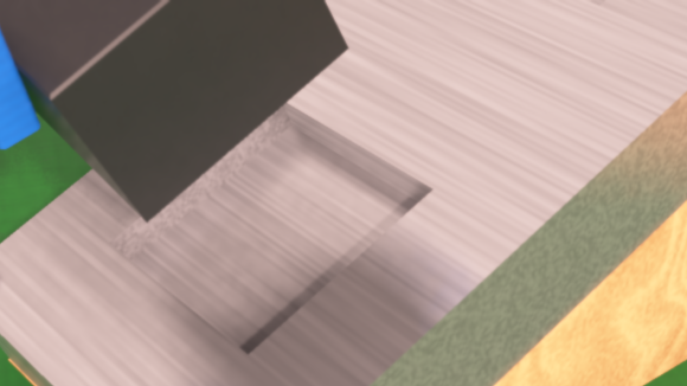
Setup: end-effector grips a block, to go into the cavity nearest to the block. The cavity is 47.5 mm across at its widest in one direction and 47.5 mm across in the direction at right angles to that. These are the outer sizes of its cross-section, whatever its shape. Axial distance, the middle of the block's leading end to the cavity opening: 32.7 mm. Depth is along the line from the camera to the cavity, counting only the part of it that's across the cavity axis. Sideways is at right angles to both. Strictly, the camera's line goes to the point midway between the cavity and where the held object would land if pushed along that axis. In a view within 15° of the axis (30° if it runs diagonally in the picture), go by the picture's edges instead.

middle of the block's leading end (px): [181, 79]
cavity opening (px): [265, 216]
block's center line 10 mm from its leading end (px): [157, 41]
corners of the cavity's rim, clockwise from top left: [109, 242], [281, 99], [433, 189], [248, 354]
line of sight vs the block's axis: 51 degrees
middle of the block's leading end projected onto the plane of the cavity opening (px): [243, 200]

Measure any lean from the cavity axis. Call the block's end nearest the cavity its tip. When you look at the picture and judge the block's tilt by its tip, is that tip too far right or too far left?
The tip is too far right.

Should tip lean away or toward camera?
toward

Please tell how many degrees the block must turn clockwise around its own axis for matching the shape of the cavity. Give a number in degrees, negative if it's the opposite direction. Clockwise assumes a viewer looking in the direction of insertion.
-5

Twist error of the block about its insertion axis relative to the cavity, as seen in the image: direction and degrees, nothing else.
clockwise 5°

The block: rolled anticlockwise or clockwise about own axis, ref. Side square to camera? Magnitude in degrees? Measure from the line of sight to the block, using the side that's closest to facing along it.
11 degrees anticlockwise

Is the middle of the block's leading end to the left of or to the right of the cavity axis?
left

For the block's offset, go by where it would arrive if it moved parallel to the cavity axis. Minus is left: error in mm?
-2.4 mm

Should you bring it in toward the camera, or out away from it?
In toward the camera

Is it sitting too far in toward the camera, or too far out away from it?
Too far out away from it
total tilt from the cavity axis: 6 degrees
